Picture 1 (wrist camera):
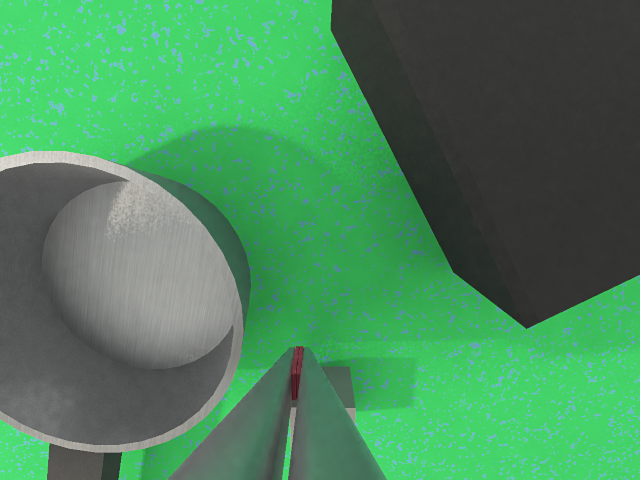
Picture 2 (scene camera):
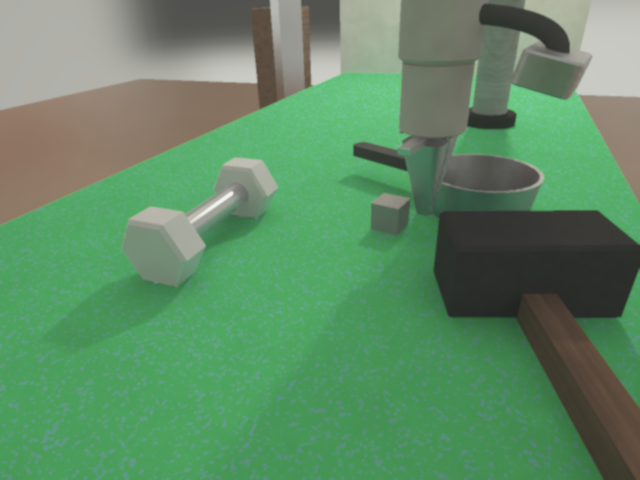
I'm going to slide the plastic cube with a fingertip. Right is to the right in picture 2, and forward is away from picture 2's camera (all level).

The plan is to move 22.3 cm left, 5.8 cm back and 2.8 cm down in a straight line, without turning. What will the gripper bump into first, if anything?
The plastic cube
